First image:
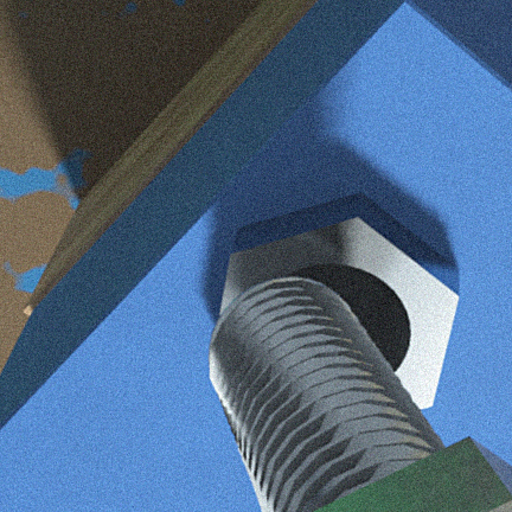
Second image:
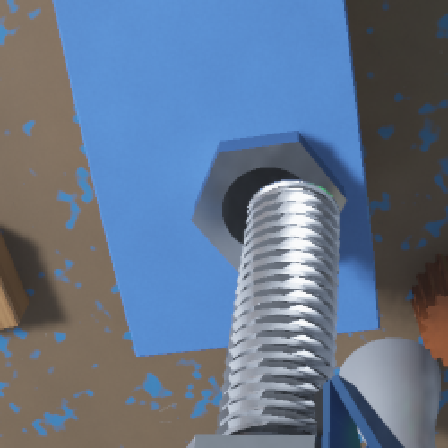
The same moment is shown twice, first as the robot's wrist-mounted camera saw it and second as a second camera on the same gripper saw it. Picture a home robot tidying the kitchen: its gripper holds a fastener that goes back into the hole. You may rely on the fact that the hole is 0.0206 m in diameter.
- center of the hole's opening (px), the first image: [333, 331]
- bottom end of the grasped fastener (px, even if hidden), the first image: [282, 346]
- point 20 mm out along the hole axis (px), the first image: [319, 423]
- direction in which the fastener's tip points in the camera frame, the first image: [-0.32, -0.21, 0.93]
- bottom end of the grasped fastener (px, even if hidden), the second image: [294, 211]
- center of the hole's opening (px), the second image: [268, 210]
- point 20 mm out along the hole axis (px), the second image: [268, 252]
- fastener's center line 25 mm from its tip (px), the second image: [286, 303]
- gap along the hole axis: 7.0 mm
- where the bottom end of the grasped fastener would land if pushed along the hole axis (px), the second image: [293, 197]
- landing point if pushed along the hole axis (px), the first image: [288, 317]
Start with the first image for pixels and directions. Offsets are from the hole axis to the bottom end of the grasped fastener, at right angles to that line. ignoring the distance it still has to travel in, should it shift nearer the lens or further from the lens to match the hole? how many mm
further from the lens, 1.1 mm
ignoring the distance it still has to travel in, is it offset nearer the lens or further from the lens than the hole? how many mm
nearer the lens, 1.1 mm
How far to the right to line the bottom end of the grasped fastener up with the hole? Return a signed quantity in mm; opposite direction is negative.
6.1
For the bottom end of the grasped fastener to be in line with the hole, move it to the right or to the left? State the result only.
right
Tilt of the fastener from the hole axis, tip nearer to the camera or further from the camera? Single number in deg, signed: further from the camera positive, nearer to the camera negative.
13
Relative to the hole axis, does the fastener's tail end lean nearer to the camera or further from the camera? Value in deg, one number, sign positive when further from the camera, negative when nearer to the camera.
-13
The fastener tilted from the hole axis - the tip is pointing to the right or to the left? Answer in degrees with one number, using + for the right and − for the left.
-16
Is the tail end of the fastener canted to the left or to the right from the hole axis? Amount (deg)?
right, 16°
